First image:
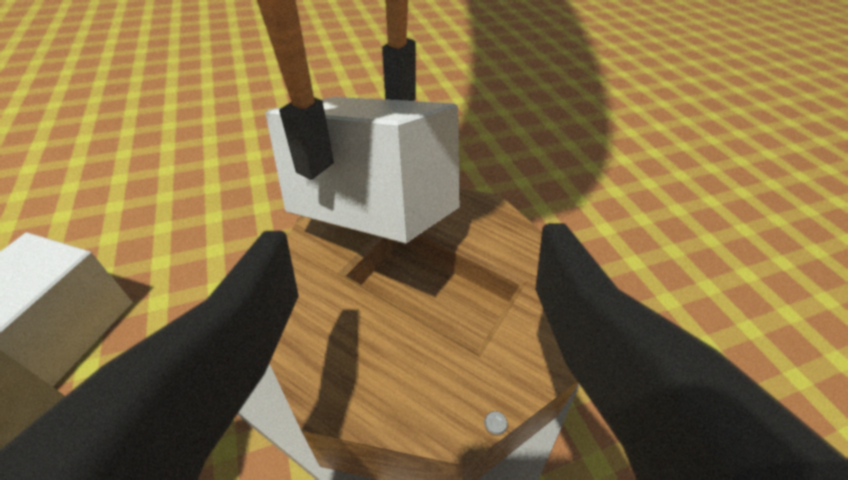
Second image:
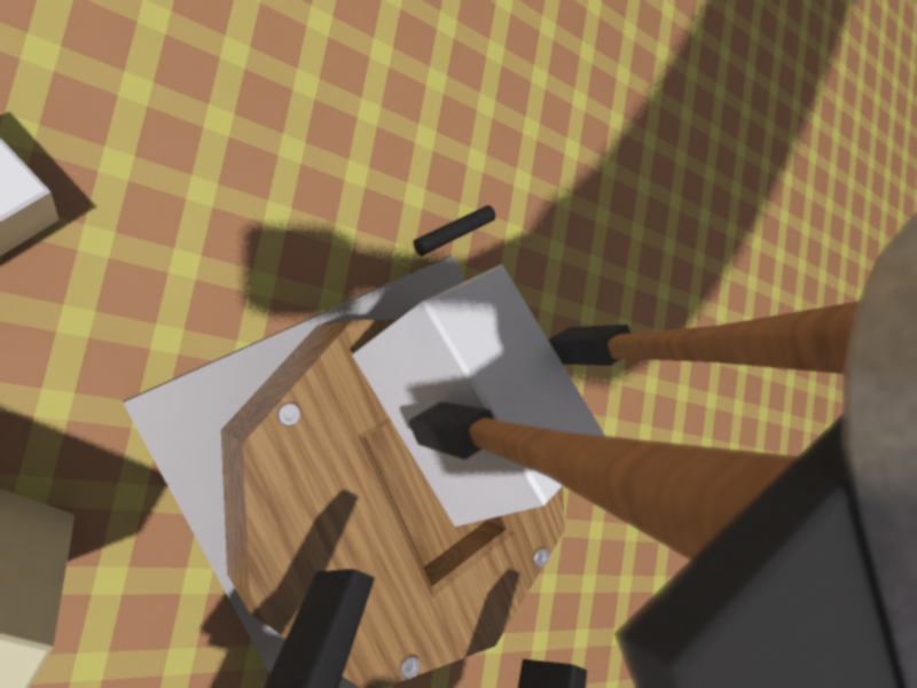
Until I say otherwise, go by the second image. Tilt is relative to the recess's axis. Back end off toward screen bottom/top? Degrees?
Toward screen top, 22°
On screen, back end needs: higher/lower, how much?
Lower, 22°
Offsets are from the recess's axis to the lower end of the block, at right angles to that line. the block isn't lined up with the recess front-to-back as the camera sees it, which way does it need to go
back, away from the camera
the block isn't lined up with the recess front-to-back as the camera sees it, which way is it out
forward, toward the camera
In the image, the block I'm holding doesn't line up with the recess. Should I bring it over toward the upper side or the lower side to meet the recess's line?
lower
